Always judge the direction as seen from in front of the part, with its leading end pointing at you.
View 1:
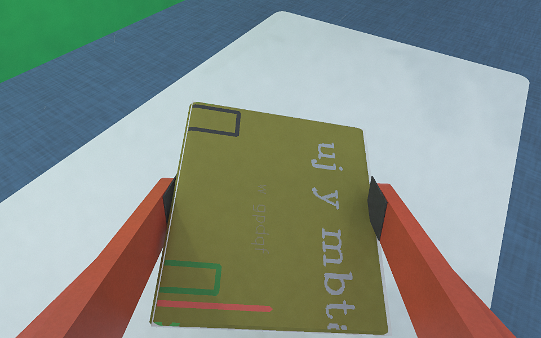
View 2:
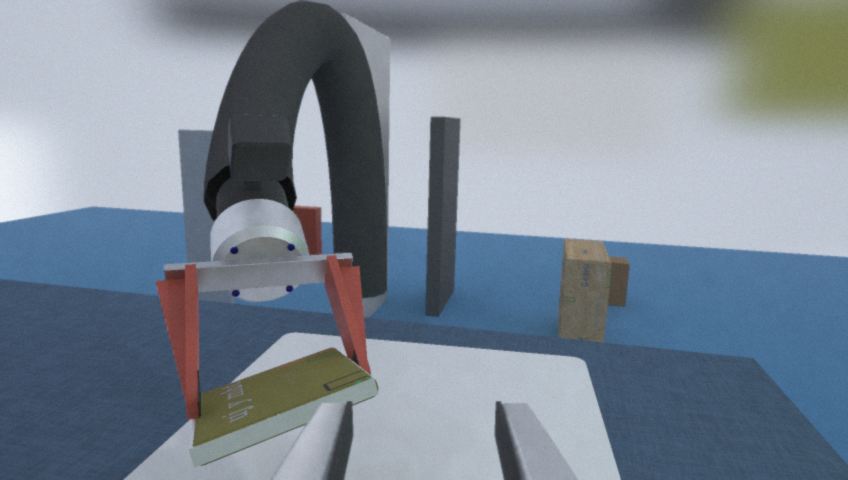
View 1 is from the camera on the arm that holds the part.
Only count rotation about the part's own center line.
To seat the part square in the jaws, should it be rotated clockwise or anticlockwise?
clockwise
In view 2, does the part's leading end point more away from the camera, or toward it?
toward
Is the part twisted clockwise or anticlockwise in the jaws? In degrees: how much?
13 degrees anticlockwise
